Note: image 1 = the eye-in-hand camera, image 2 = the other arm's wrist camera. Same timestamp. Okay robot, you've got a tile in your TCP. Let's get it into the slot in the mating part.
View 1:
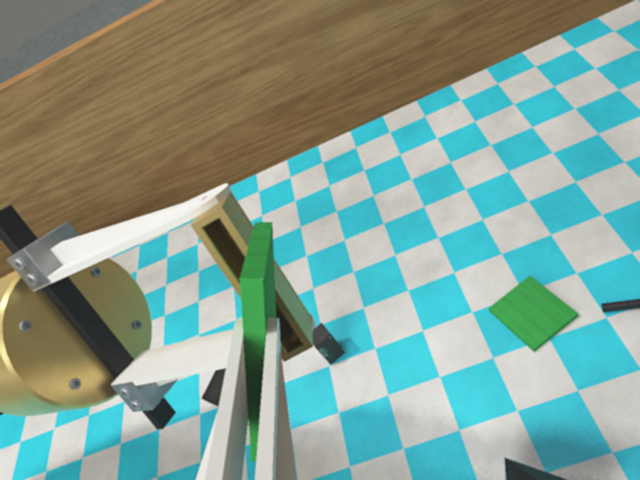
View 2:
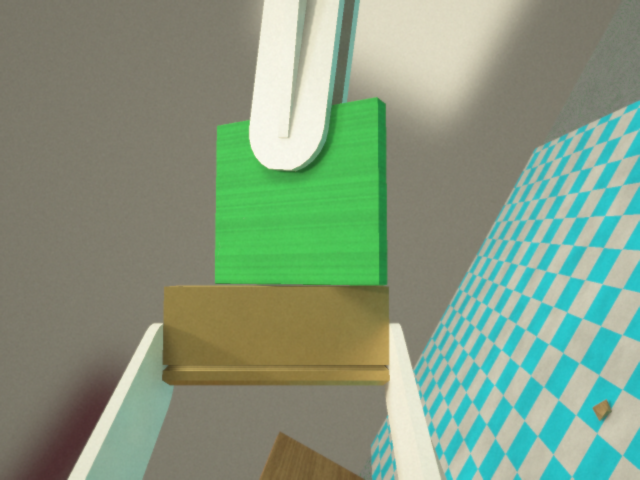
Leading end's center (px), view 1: [267, 296]
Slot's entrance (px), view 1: [254, 288]
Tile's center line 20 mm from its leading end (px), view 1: [263, 326]
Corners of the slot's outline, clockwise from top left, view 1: [202, 228], [219, 218], [302, 344], [286, 352]
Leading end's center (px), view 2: [294, 284]
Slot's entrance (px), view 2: [278, 286]
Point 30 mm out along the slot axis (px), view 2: [278, 169]
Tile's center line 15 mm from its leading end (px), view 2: [295, 226]
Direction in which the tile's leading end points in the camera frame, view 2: [0.00, 1.00, -0.07]
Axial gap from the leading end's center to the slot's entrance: 0.4 mm
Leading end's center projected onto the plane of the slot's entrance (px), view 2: [294, 285]
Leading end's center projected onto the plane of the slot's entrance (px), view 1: [267, 296]
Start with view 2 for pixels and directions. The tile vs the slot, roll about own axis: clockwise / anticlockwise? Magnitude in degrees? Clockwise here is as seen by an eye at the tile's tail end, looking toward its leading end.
29° clockwise
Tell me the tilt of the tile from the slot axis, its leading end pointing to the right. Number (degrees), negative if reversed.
0
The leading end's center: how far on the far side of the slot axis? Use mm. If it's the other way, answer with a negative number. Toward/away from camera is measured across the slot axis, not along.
1.8
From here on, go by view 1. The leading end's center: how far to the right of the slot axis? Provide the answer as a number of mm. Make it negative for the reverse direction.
4.3
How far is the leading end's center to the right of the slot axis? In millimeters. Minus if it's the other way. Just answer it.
4.3
